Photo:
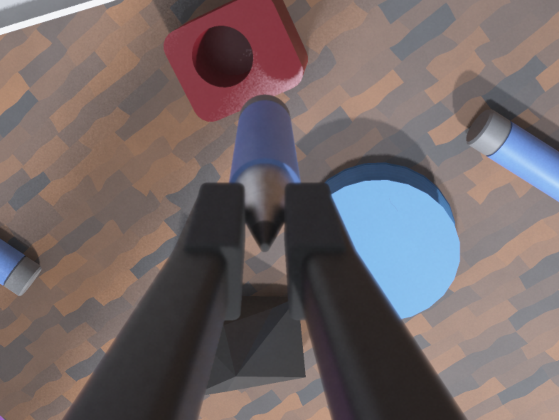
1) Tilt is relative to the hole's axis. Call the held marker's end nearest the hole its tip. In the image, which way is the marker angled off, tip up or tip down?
Tip down

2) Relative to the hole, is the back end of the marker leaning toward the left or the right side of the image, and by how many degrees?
Toward the right side, 8 degrees

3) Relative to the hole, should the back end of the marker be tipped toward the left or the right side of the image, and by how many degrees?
Toward the left side, 8 degrees

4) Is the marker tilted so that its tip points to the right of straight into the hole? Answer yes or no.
no

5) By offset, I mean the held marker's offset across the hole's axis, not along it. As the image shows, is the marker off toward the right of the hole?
Yes

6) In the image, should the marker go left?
Yes

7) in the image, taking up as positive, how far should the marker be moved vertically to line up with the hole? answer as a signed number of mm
+13 mm

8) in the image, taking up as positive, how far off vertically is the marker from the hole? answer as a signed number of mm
-13 mm

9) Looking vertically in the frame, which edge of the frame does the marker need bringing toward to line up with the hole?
The top edge
